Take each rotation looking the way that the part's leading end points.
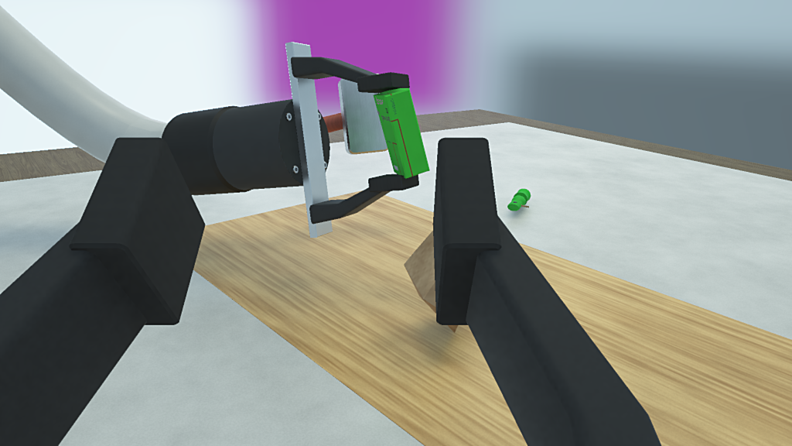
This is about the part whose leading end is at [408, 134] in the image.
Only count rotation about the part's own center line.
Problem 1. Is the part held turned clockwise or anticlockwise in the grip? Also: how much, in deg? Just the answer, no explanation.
clockwise, 11°
